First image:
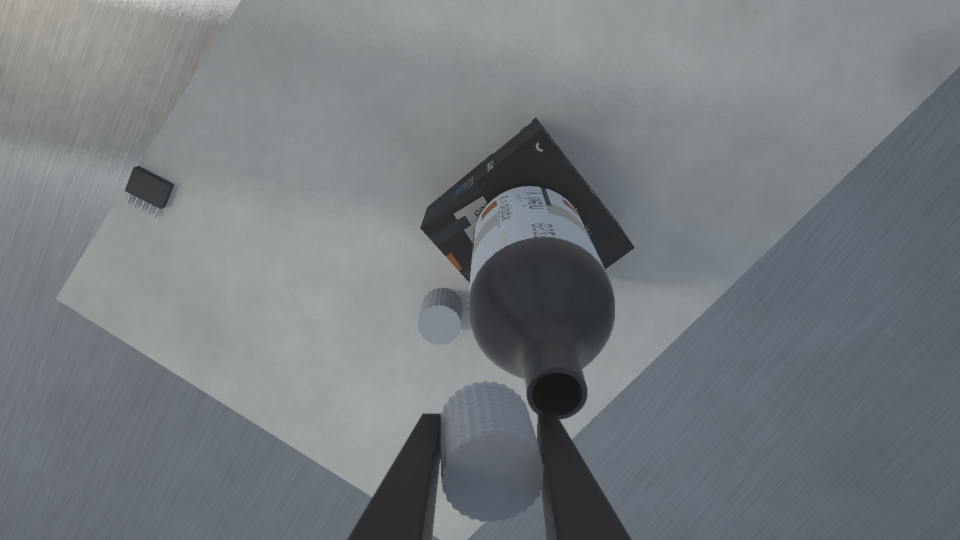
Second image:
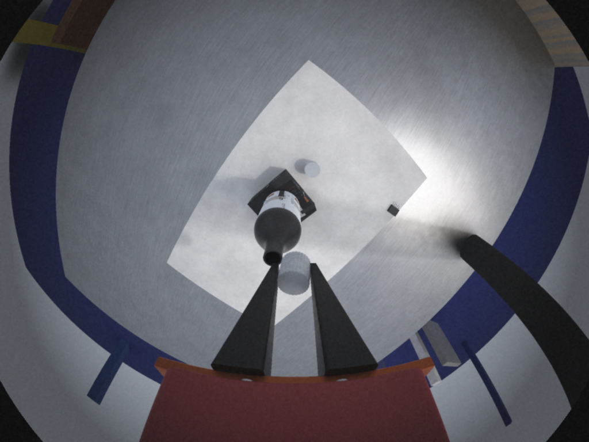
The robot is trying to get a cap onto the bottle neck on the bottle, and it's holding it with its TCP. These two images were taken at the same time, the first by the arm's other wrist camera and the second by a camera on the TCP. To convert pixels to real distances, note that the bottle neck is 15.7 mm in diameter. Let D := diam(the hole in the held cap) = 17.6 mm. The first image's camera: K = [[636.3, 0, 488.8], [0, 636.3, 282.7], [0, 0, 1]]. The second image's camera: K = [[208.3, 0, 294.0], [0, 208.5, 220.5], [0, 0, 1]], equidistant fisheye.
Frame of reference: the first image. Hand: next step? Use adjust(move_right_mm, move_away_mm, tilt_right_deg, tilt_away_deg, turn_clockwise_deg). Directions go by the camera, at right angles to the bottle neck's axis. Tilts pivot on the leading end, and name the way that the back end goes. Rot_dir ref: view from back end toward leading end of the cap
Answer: adjust(18.7, -0.1, -6, 3, 0)
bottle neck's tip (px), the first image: [557, 394]
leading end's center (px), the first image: [484, 421]
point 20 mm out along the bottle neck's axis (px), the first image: [566, 441]
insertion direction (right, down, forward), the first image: [0.00, -0.37, 0.93]
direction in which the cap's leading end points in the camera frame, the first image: [-0.09, -0.31, 0.94]
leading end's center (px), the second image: [296, 263]
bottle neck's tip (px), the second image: [272, 258]
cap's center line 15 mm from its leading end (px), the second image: [294, 276]
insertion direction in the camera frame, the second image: [0.00, -0.37, 0.93]
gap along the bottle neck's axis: 9 mm
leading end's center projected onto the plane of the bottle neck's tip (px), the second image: [295, 256]
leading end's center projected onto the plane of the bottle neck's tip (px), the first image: [484, 400]
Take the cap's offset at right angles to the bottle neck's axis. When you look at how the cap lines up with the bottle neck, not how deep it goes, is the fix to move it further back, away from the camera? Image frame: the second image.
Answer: Yes
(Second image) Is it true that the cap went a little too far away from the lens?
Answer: No
